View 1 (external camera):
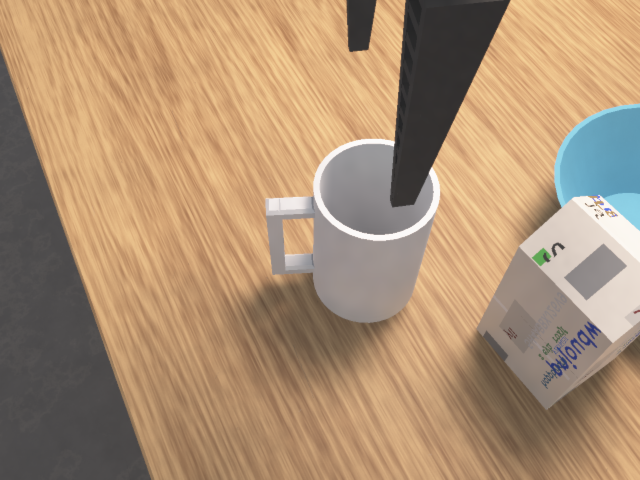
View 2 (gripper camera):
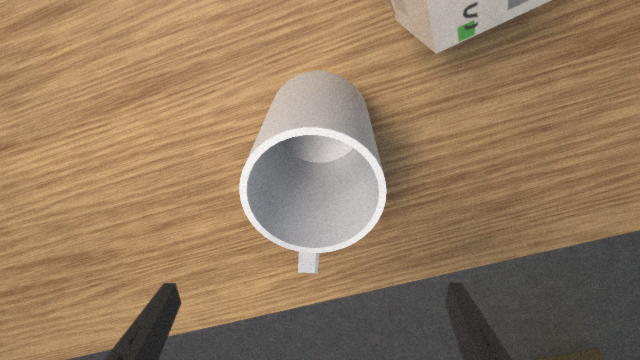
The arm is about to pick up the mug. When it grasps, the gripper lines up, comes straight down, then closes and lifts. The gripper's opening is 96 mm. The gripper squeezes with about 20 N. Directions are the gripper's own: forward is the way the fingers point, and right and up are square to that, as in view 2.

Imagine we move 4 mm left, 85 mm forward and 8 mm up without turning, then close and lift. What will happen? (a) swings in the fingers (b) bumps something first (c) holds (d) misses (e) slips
c

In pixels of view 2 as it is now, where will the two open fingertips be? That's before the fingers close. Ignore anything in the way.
[223, 166] and [399, 164]

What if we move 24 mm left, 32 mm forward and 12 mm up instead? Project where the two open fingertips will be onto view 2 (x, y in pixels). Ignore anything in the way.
[144, 214] and [372, 212]

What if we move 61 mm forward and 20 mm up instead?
[215, 167] and [418, 164]

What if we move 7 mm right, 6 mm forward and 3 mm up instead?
[202, 275] and [463, 274]

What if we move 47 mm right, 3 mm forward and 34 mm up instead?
[304, 209] and [612, 207]
